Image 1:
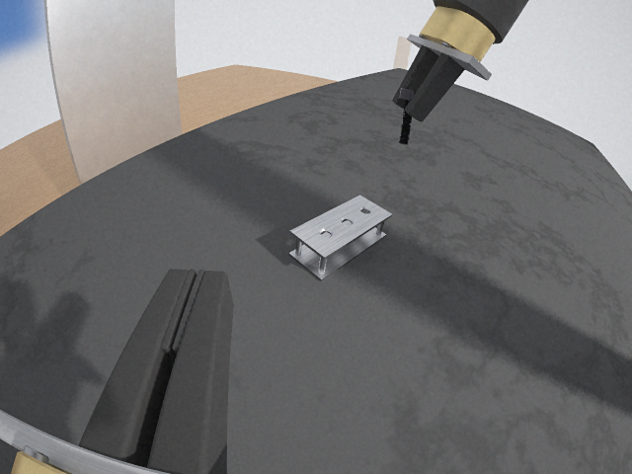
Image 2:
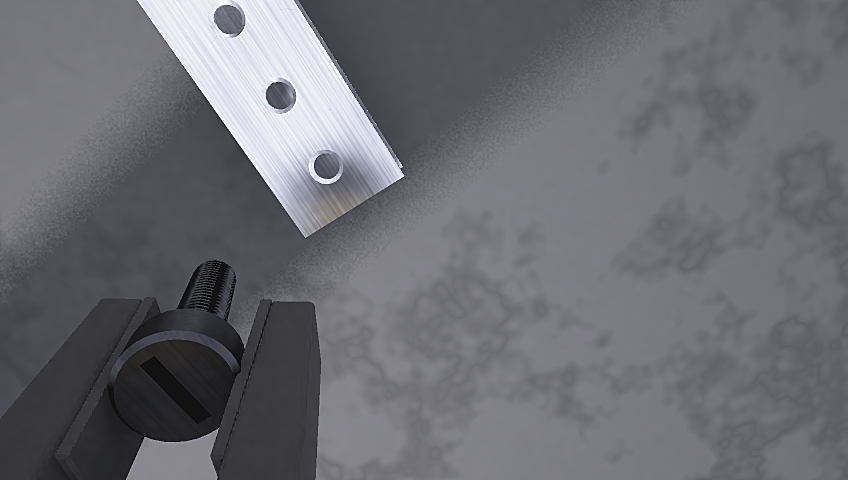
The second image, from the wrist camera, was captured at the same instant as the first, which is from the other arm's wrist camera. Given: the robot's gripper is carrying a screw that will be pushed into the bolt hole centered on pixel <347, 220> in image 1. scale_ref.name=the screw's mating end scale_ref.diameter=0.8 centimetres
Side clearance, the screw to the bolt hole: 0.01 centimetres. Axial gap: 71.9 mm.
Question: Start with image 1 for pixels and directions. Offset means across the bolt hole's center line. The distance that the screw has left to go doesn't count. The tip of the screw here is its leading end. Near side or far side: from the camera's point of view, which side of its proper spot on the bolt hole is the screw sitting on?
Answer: Far side
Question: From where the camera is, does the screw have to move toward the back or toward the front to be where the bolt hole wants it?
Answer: front
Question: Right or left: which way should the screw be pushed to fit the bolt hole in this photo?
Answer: It should be pushed to the left.
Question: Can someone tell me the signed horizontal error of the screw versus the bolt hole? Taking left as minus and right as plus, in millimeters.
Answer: +30.5 mm
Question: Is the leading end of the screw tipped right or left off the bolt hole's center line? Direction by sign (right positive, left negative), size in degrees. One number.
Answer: 4.4
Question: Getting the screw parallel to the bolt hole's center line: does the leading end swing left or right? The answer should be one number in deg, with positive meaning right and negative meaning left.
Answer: -4.4
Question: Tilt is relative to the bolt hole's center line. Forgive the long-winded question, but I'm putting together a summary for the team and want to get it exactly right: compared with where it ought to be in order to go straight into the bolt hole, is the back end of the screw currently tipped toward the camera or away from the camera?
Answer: Away
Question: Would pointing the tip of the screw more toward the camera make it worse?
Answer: Yes
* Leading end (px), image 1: [403, 143]
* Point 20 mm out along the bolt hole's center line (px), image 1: [350, 201]
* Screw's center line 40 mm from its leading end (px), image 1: [410, 91]
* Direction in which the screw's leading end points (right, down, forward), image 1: [-0.06, 0.87, 0.49]
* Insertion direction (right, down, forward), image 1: [-0.09, 0.76, 0.64]
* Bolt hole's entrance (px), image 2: [278, 95]
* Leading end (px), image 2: [215, 278]
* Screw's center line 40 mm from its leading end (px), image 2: [179, 383]
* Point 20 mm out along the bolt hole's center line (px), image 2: [263, 95]
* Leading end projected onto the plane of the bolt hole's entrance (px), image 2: [285, 206]
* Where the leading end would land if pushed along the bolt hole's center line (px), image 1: [384, 218]
